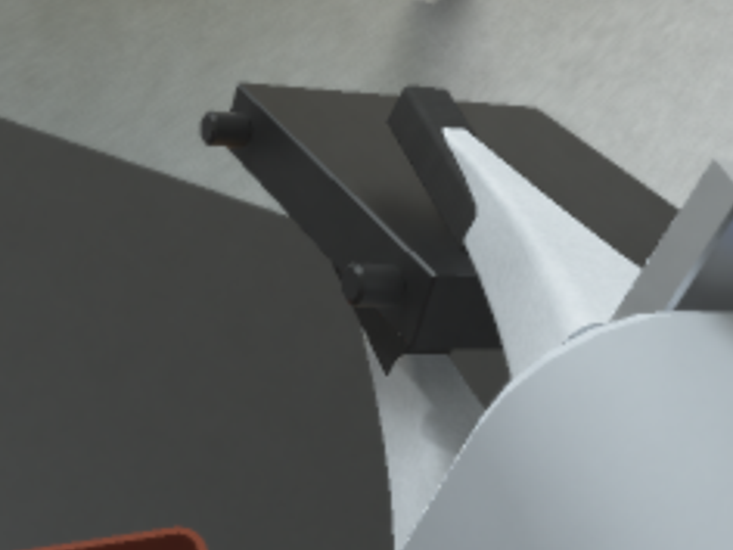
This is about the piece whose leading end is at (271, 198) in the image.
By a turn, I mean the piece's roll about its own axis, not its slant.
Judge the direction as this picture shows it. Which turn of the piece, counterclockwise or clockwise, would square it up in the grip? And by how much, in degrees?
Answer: clockwise, 15°
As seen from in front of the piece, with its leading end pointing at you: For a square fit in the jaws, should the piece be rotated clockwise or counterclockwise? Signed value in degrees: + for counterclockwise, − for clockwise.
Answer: -15
